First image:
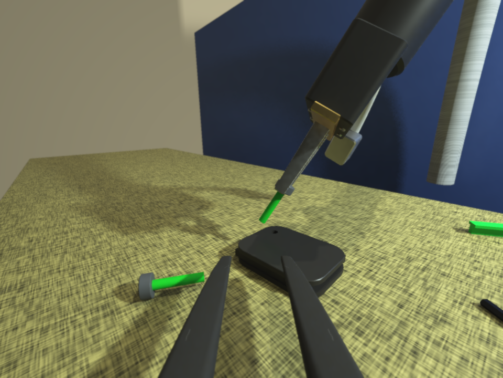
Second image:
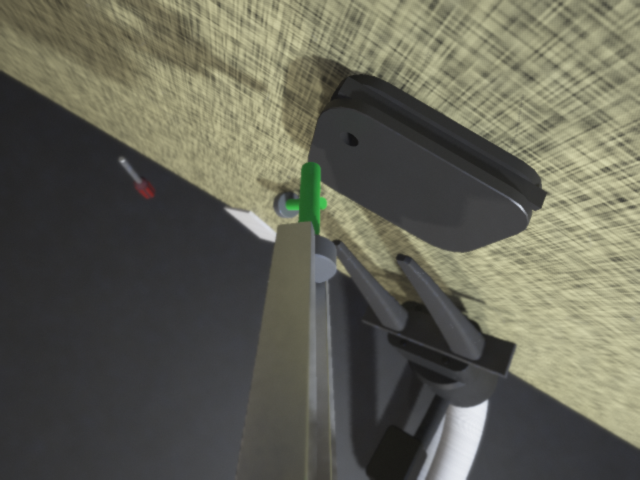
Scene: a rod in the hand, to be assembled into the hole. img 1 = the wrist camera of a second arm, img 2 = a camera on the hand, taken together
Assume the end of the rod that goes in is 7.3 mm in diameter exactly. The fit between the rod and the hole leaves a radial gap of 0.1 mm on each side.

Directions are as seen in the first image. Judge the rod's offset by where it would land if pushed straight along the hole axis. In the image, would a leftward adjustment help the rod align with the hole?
No
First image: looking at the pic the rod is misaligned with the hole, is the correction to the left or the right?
to the right
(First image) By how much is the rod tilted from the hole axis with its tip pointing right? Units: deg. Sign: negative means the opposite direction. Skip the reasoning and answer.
-32
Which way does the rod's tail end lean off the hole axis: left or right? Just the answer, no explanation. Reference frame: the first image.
Right
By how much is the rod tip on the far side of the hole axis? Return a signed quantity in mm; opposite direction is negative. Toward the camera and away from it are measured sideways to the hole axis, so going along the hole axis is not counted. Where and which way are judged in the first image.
-3.1
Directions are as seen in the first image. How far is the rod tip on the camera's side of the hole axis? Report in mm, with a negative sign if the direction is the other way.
3.1
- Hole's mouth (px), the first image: (274, 231)
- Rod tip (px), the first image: (261, 221)
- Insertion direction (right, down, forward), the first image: [0.01, 0.96, 0.27]
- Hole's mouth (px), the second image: (349, 139)
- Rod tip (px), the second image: (310, 169)
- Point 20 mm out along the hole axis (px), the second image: (323, 183)
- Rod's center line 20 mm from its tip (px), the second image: (309, 209)
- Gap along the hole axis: 12.9 mm
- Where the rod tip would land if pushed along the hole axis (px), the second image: (326, 143)
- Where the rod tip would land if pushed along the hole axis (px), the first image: (261, 233)
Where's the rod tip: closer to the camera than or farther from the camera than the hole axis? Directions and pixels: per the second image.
Farther
